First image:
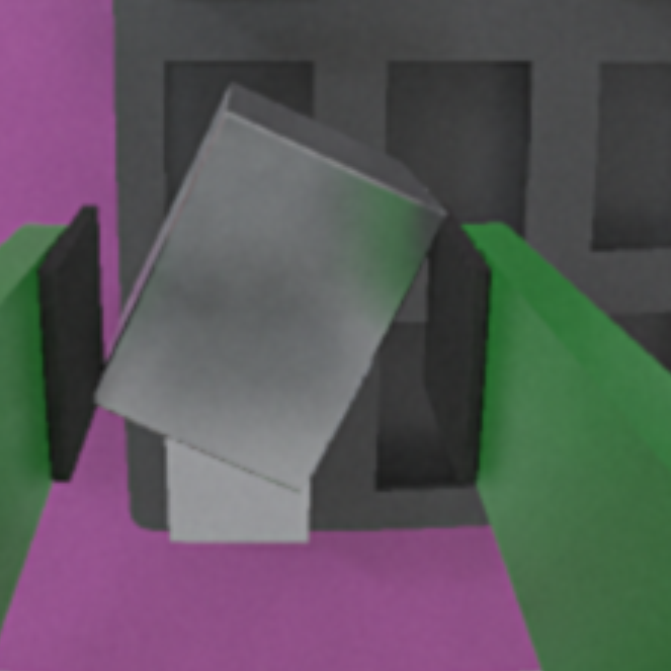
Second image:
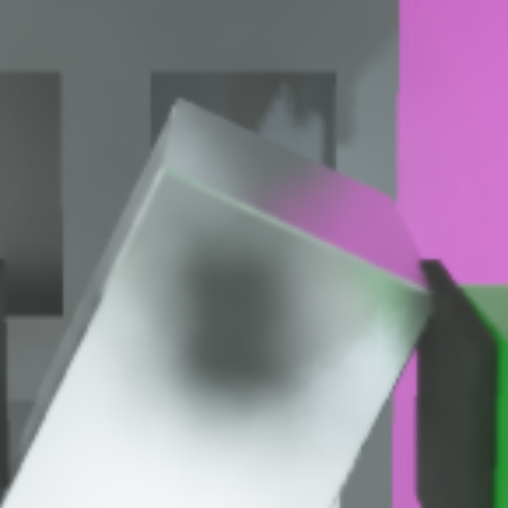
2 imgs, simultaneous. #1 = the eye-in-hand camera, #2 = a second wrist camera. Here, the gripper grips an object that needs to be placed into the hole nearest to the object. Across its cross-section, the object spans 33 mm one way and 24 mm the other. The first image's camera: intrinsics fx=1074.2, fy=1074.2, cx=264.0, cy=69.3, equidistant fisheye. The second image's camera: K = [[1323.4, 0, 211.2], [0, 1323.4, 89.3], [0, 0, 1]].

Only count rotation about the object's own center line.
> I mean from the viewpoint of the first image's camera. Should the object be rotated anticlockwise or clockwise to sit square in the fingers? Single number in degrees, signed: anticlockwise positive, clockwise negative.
25
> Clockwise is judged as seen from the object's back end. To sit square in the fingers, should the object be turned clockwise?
no
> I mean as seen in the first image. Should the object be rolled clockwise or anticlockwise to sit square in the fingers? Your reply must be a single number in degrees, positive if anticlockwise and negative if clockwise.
25
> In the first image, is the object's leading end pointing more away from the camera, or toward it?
away
